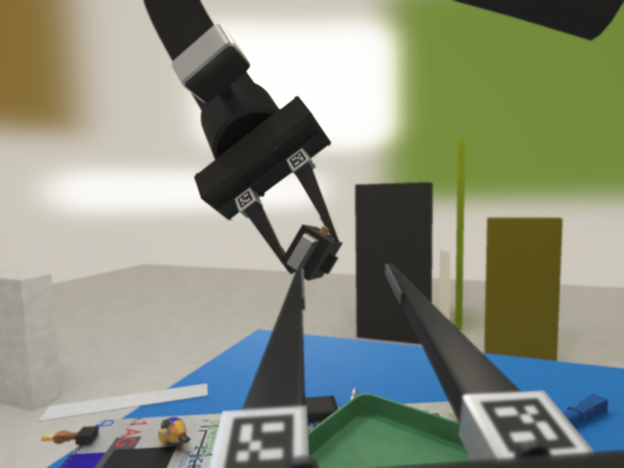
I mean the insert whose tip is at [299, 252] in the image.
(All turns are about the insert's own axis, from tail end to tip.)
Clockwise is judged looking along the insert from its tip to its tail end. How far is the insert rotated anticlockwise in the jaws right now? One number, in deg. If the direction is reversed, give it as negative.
23
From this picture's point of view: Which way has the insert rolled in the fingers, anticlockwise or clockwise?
anticlockwise
